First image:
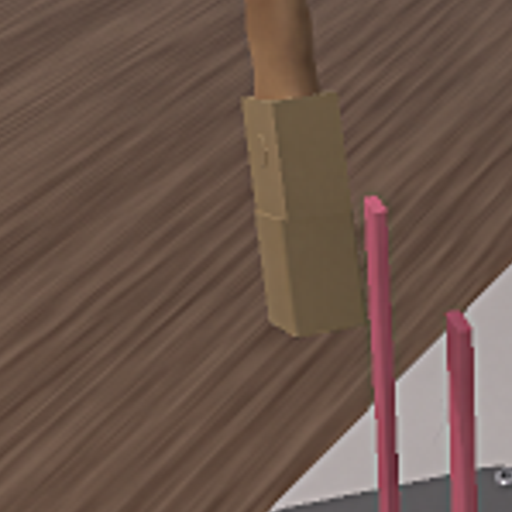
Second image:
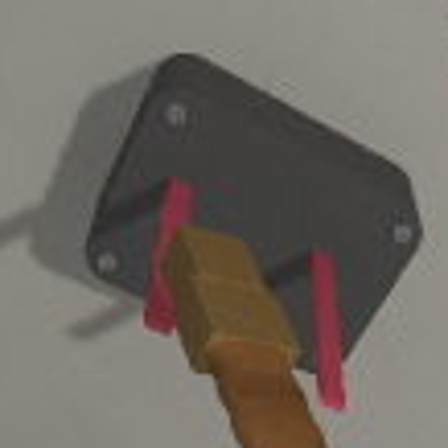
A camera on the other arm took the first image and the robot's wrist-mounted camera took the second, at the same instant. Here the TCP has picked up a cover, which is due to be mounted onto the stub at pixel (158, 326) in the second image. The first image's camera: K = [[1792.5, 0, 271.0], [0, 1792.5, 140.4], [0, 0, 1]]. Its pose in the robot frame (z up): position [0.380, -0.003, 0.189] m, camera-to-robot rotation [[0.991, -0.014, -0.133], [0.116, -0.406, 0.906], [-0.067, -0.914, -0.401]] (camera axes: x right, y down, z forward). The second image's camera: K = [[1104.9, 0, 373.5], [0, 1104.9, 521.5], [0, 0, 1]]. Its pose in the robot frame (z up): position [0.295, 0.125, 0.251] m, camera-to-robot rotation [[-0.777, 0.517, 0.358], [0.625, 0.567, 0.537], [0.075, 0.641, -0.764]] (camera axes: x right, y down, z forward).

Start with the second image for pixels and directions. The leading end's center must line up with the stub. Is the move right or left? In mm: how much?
5.4 mm left
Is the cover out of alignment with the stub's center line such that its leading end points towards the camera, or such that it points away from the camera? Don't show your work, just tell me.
Towards
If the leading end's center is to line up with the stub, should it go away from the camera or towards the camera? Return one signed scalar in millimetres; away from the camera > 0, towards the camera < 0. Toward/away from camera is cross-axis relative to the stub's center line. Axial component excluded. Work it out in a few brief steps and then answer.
The second image: leading end at (201, 252), stub at (158, 326)
The first image: leading end at (317, 324), stub at (459, 321)
Let g be the gap along the axis, d the offset away from the second image's camera, and s the offset to the right in the second image
s ≈ 5.4 mm
In the second image it looks -12.8 mm out along the axis: 0.51 g + 0.86 d - 0.02 s = -12.8
In the first image it looks -0.1 mm out along the axis: 0.87 g + 0.29 d + 0.4 s = -0.1
Solving: g = 2.9 mm, d = -16.5 mm
Final answer: 16.5
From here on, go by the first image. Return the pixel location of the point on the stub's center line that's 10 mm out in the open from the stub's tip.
(457, 246)
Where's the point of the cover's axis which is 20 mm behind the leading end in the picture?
(295, 155)
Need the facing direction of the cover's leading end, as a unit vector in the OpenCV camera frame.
[0.13, 0.99, 0.08]
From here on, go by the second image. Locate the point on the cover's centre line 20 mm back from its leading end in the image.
(234, 330)
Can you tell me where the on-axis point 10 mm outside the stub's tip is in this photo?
(153, 357)
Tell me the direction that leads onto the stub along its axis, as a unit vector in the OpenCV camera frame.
[-0.07, -0.64, 0.76]
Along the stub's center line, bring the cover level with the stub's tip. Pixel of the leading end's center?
(201, 244)
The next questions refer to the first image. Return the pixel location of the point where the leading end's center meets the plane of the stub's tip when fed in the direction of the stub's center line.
(319, 346)
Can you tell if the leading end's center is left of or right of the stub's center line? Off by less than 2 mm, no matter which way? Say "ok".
Left
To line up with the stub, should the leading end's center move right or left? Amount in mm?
16.6 mm right
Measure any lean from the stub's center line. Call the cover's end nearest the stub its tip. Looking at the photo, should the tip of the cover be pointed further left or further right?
It should be pointed further left.
